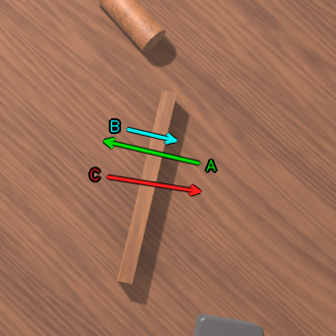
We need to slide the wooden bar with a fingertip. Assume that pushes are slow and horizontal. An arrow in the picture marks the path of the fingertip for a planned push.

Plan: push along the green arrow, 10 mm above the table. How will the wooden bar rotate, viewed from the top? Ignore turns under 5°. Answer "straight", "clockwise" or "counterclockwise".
counterclockwise
